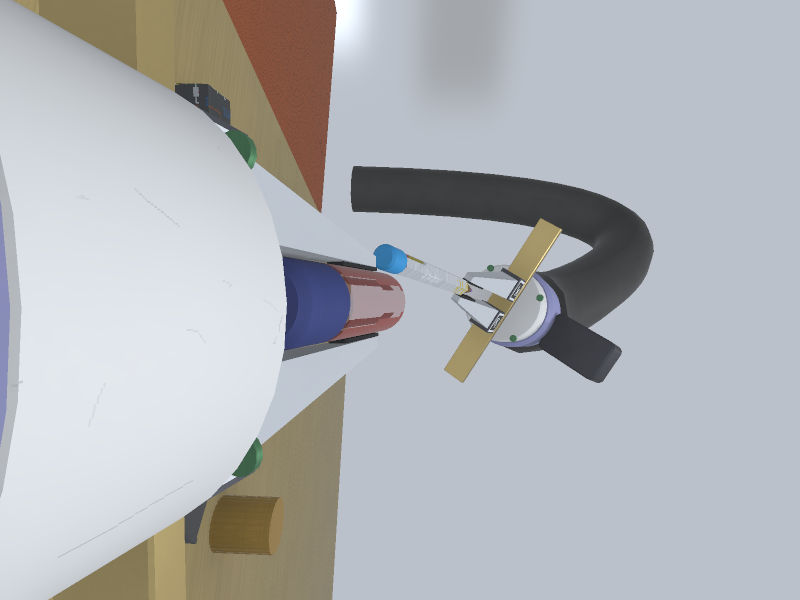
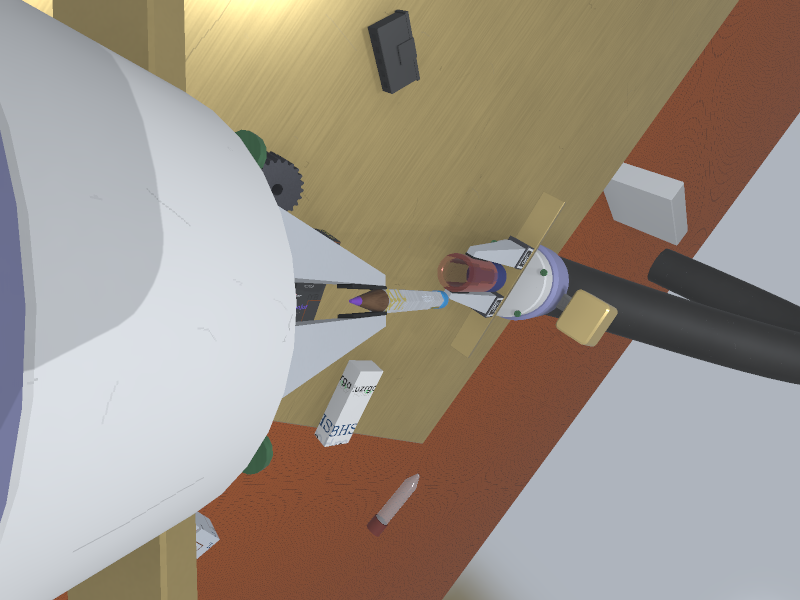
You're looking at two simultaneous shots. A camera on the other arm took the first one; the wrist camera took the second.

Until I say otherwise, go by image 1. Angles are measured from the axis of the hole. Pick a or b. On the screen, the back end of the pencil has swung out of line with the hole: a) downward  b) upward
a
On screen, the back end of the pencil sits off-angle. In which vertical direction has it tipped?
Down
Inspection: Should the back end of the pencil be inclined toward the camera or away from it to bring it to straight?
The back end should be inclined 8° away from the camera.
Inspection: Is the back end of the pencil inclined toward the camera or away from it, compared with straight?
The back end is inclined 8° toward the camera.
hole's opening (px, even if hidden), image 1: [377, 301]
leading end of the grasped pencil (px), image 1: [383, 256]
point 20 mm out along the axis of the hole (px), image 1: [394, 301]
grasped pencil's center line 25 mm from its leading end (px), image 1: [411, 267]
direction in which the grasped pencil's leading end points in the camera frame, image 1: [-0.41, -0.08, -0.91]
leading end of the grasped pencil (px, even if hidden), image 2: [440, 299]
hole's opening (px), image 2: [455, 272]
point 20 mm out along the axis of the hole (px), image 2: [440, 270]
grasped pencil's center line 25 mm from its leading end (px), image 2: [428, 299]
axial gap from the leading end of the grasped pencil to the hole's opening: 3.3 mm
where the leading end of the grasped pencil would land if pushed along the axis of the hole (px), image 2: [442, 299]
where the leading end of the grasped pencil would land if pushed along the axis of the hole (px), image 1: [380, 255]
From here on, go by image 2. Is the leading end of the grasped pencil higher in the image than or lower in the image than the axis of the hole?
lower
